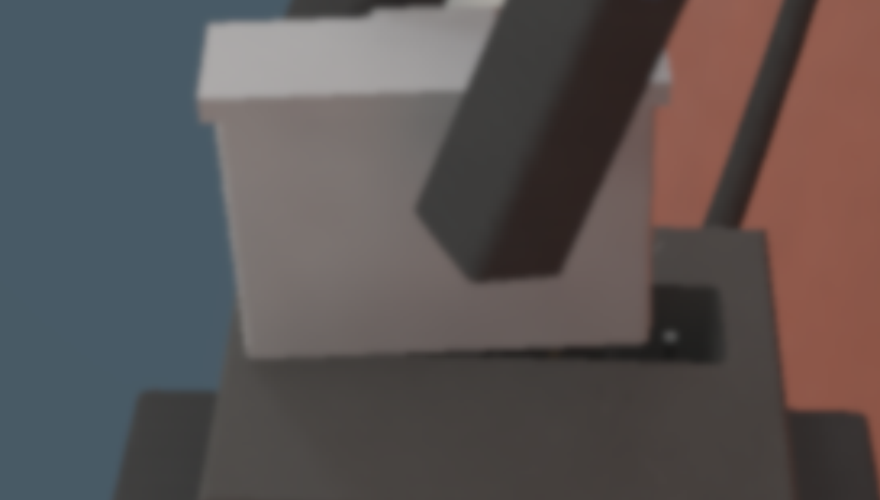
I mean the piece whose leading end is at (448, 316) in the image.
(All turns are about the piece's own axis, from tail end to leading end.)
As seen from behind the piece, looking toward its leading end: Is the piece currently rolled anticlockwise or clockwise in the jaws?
clockwise
